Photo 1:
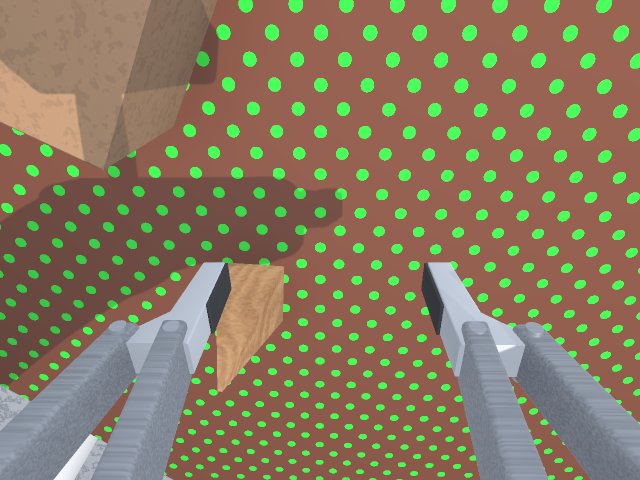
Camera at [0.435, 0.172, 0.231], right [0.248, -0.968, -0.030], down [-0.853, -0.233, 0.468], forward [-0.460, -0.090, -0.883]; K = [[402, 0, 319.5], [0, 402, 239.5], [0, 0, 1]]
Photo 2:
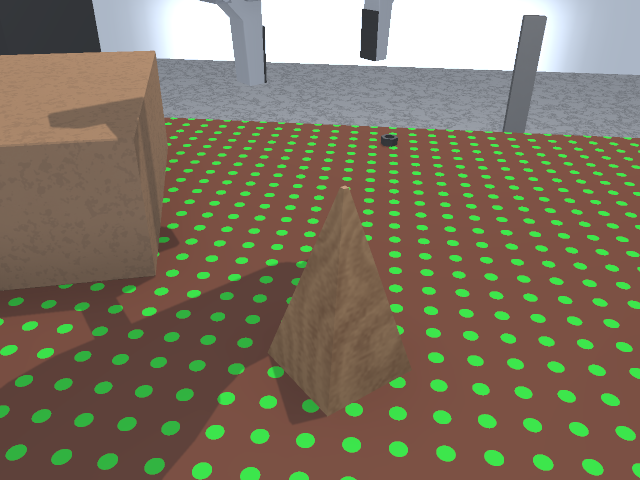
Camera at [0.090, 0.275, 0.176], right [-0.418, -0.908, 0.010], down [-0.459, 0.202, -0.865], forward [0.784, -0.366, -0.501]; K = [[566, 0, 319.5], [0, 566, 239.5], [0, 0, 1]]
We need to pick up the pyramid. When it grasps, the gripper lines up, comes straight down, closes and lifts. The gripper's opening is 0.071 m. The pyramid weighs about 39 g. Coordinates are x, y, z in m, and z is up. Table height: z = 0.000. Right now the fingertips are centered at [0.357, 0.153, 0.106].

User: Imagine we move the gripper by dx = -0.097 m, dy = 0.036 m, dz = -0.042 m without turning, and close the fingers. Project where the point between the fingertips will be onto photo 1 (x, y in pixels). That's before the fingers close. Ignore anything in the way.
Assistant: [220, 359]

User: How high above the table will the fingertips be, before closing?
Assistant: 0.064 m

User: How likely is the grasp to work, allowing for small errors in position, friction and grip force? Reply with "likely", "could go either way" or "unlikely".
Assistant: likely

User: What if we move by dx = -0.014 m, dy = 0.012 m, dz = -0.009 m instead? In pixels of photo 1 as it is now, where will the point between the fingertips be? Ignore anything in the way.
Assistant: [288, 285]

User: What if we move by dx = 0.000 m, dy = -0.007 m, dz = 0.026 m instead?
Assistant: [346, 327]

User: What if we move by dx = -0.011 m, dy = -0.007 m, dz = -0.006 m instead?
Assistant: [335, 293]
